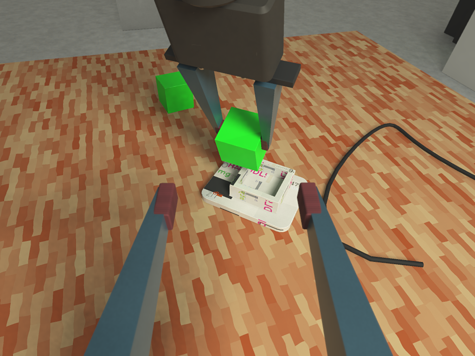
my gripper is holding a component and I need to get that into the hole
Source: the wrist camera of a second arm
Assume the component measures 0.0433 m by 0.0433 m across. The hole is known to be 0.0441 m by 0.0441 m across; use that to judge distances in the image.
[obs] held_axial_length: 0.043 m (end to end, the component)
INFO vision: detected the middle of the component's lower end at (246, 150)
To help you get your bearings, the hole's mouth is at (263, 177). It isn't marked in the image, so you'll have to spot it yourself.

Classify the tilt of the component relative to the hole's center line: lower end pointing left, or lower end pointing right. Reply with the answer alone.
right
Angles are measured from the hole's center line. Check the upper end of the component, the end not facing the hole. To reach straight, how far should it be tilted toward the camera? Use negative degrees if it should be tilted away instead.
-20°
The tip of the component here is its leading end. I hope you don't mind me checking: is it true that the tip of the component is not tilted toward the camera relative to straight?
Yes
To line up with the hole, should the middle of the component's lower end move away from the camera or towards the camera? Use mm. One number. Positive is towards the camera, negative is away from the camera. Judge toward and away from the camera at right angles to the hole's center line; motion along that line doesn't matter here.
17.9
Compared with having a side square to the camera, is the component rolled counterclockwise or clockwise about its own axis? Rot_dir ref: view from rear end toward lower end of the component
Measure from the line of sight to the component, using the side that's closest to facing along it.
clockwise
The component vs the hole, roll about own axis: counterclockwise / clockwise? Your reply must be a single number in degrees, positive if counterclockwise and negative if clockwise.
3
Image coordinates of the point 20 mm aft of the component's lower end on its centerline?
(244, 140)
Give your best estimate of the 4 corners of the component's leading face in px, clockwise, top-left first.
(236, 130), (270, 140), (257, 171), (222, 160)
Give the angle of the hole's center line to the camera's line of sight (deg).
46
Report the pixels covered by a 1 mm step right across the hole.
0.9
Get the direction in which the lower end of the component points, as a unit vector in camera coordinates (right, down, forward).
[0.11, 0.44, 0.89]
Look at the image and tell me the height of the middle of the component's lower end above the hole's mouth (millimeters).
22.1
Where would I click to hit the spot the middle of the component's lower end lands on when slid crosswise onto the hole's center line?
(265, 162)
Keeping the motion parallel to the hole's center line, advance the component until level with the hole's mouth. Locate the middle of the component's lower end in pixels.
(245, 164)
